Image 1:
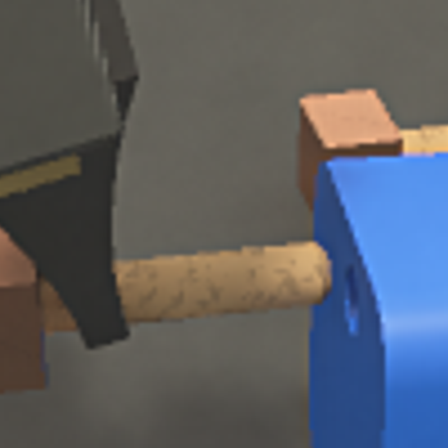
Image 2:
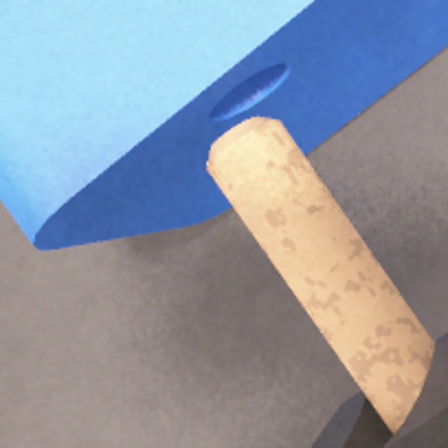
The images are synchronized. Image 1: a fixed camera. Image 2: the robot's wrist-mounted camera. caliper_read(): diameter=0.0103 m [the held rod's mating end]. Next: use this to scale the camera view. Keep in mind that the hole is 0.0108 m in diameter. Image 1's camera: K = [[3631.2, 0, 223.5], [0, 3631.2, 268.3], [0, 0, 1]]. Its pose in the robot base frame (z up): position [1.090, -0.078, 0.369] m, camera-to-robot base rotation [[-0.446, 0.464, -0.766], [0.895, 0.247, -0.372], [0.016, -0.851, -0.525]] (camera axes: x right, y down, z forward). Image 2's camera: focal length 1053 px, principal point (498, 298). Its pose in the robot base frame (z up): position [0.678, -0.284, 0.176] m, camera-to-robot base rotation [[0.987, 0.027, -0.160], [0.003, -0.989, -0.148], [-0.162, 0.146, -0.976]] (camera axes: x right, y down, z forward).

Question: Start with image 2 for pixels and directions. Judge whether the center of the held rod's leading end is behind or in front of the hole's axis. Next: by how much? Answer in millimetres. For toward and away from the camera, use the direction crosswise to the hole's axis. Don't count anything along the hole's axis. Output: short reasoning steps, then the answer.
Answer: Image 2: tip at (235, 133), hole at (250, 92)
Image 1: tip at (327, 272), hole at (351, 299)
Let g be the gap along the axis, d the offset away from image 2's camera, and s the offset to the right in image 2
s ≈ -4.3 mm
In image 2 it looks 2.8 mm out along the axis: 0.97 g + 0.26 d = 2.8
In image 1 it looks -4.7 mm across the axis (down is positive): 0.63 d + 0.77 s = -4.7
Solving: g = 3.5 mm, d = -2.2 mm
Answer: 2.2 mm in front
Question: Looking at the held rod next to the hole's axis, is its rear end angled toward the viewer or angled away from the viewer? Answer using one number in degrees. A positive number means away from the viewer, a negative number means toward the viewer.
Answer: 3
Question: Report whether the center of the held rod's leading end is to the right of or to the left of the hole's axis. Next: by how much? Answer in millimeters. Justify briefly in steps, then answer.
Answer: Tip at (235, 133), hole at (250, 92)
Gap along the axis ≈ 3.5 mm
Pushed straight in, it lands at (218, 108)
Its miss has a component of 36.0 px to the left
Scale that way ≈ 8.42 px/mm
Offset = 36.0 / 8.42 = 4.3 mm
Answer: 4.3 mm left
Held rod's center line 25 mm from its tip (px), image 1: (176, 288)
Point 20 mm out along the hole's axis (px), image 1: (231, 308)
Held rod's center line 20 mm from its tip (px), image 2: (333, 272)
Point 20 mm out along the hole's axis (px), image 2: (346, 228)
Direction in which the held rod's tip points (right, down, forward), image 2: [-0.56, -0.82, -0.08]
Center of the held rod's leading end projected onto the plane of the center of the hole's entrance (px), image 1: (348, 271)
